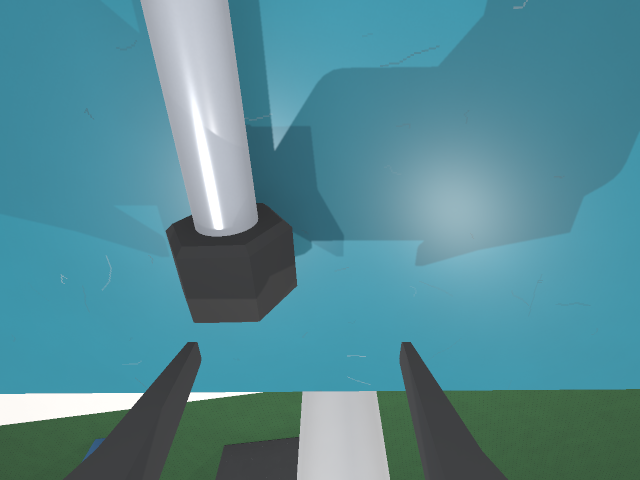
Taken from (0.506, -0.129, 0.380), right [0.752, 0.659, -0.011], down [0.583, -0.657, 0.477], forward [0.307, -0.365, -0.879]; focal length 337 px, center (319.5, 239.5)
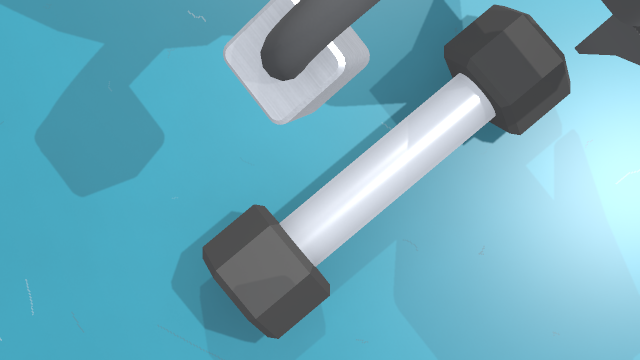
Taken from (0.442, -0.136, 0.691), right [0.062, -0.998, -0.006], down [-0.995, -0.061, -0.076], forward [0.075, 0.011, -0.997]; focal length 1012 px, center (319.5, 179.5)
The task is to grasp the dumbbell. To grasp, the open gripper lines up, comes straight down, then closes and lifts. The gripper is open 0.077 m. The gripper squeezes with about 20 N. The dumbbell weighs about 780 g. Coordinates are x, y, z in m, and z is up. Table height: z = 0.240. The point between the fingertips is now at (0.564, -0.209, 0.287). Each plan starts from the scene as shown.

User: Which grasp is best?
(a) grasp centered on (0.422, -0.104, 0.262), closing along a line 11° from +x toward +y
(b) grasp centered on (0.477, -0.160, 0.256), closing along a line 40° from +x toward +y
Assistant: (b)

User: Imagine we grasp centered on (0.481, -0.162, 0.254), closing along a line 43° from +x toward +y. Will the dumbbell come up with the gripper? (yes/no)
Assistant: yes

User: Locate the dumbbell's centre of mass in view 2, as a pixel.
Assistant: (387, 169)

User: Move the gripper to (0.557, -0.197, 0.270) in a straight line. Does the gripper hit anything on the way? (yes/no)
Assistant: yes
